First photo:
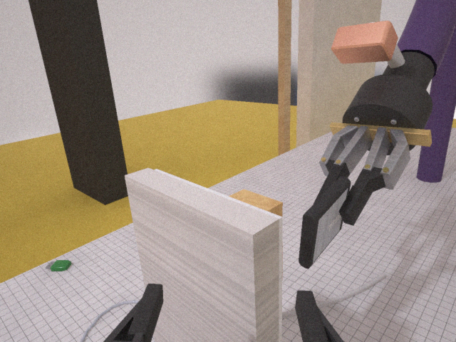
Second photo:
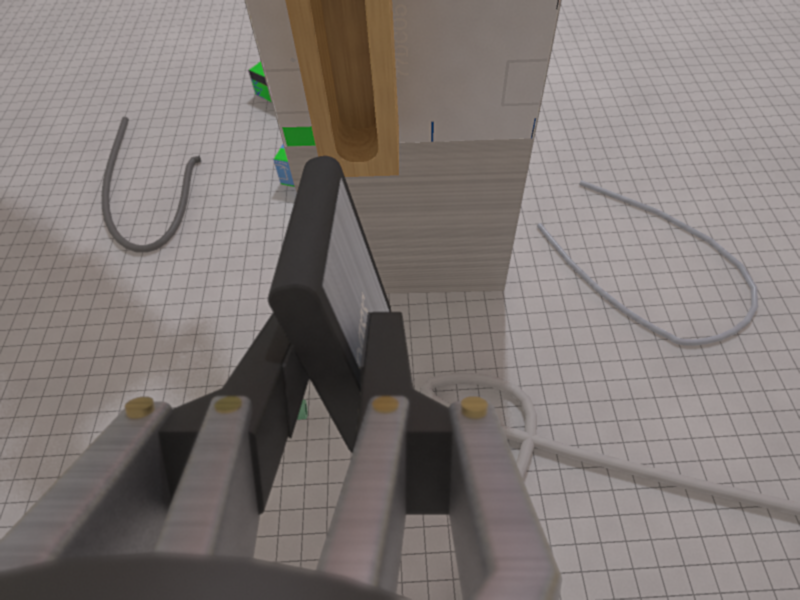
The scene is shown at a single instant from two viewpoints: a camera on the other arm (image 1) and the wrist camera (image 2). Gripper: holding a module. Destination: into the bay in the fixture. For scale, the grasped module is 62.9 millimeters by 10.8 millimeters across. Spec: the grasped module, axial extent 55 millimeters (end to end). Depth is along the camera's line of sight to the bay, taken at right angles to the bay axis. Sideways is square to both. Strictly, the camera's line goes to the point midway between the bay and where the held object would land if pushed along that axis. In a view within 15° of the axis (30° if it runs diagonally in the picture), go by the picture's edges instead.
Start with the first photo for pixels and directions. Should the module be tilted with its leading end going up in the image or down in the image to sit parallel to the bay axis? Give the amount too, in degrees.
up, 9 deg
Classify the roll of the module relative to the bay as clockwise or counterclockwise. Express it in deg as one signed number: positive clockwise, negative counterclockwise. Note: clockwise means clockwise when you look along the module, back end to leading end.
-12
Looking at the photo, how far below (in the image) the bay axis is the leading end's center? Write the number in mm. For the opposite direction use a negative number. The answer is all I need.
+12.1
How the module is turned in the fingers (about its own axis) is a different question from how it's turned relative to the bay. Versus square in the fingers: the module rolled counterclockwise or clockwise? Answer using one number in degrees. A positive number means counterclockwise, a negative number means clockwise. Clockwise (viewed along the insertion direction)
+14
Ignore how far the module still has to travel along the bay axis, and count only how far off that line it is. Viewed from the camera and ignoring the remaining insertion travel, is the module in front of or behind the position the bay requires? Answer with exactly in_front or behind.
behind
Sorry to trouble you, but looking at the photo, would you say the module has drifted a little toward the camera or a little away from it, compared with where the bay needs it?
away
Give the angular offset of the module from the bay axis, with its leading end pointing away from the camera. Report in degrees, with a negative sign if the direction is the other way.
+10
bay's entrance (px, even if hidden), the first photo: [263, 252]
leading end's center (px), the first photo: [306, 243]
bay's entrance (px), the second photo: [348, 84]
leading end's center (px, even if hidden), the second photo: [352, 246]
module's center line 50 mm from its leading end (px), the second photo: [337, 368]
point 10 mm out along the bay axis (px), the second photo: [346, 103]
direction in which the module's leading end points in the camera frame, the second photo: [0.01, -0.67, 0.74]
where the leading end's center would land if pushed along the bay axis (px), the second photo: [359, 133]
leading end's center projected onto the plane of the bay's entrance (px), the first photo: [262, 277]
